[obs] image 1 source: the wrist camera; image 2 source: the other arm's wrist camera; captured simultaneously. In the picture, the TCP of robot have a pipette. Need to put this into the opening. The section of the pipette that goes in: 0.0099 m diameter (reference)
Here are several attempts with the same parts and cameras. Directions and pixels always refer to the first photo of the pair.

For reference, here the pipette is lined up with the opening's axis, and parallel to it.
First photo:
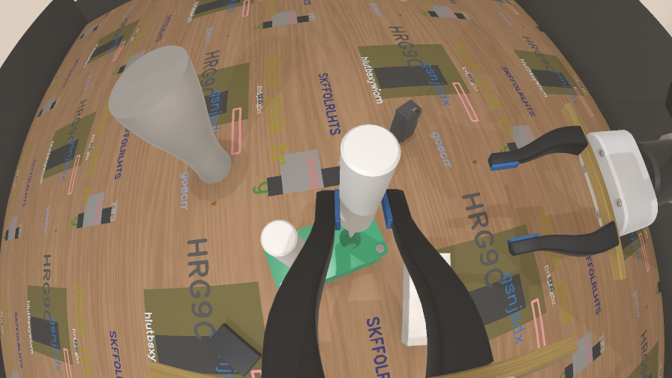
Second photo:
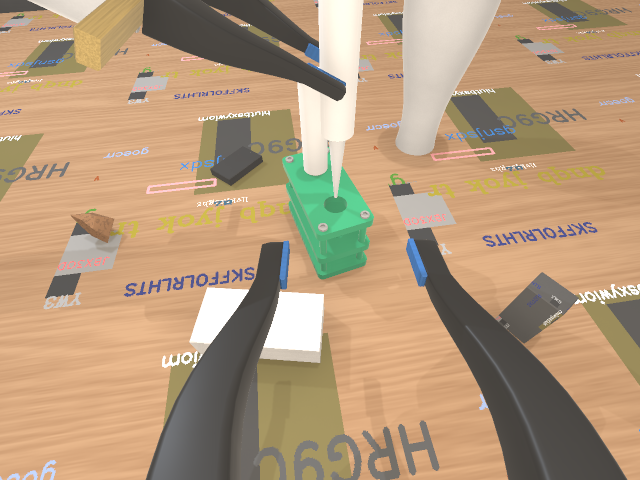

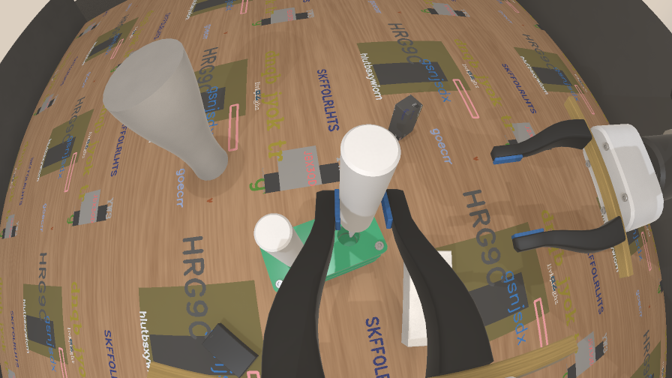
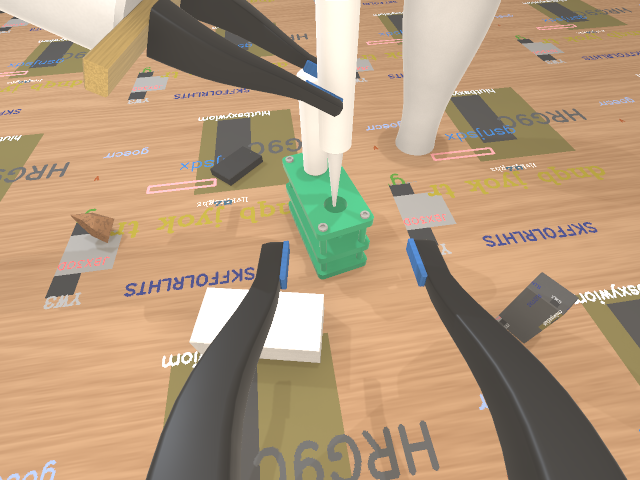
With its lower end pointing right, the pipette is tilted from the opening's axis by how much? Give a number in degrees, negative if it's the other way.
0
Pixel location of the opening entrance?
(348, 234)
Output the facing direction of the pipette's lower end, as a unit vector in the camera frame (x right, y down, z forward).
[0.00, 0.38, 0.93]
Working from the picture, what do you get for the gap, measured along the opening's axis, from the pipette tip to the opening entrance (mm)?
0 mm

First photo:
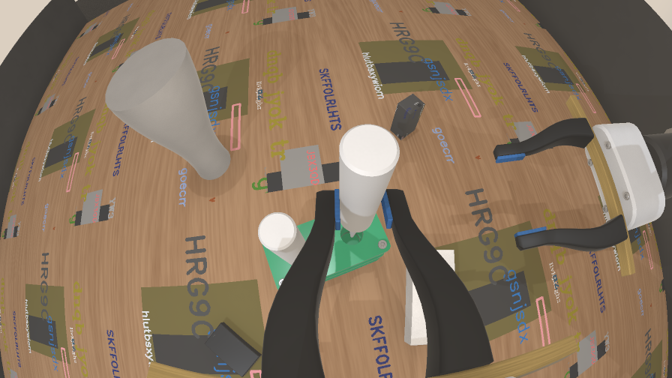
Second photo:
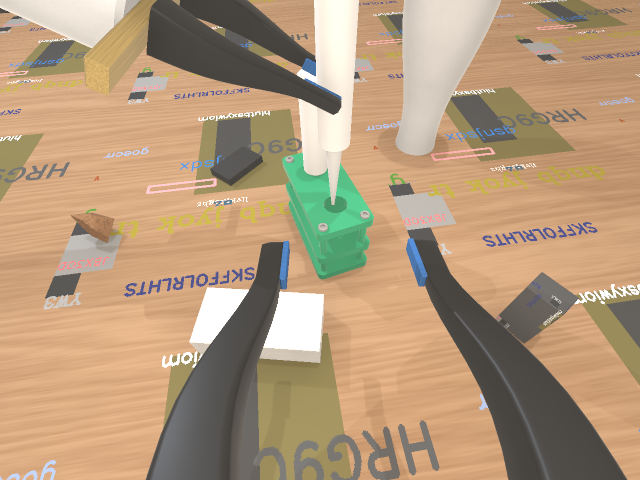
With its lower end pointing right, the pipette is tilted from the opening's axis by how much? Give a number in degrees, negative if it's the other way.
0
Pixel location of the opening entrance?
(351, 233)
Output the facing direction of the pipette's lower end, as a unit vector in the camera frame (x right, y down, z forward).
[0.01, 0.38, 0.93]
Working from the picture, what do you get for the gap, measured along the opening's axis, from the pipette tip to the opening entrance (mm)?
0 mm

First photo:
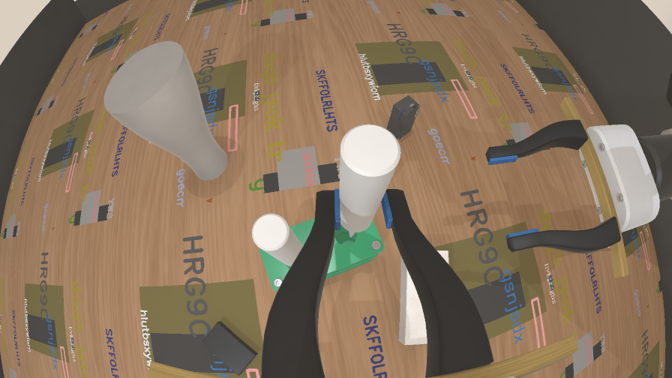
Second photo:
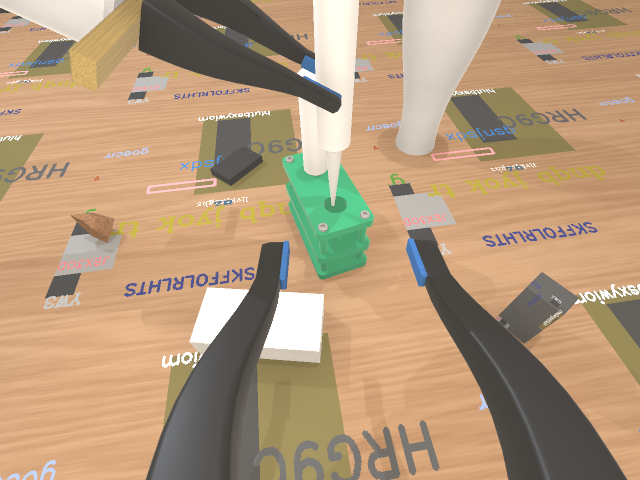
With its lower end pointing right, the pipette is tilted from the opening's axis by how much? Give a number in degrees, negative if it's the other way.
0
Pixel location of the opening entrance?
(345, 234)
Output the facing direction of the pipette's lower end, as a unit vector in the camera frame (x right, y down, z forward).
[0.00, 0.38, 0.93]
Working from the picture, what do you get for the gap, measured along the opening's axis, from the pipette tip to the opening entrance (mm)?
3 mm

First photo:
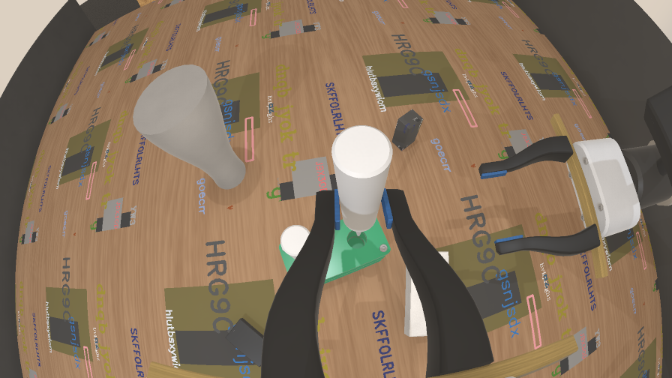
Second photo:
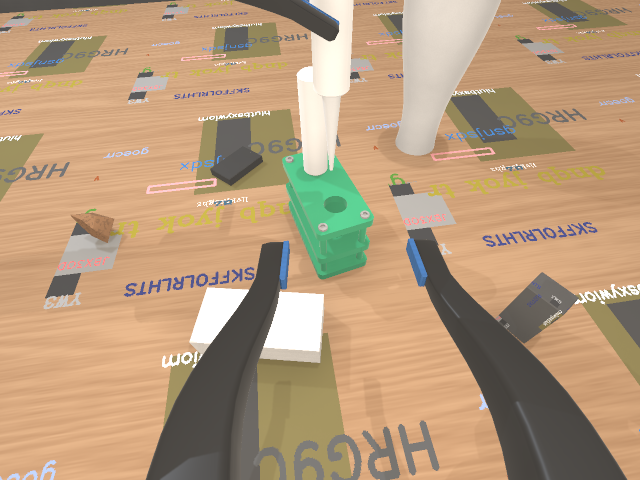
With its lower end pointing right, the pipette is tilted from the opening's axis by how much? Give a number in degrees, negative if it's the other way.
2
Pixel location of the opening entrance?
(356, 238)
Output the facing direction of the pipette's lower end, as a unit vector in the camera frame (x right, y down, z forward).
[0.07, 0.37, 0.93]
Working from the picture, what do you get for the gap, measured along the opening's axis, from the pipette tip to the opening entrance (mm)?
30 mm
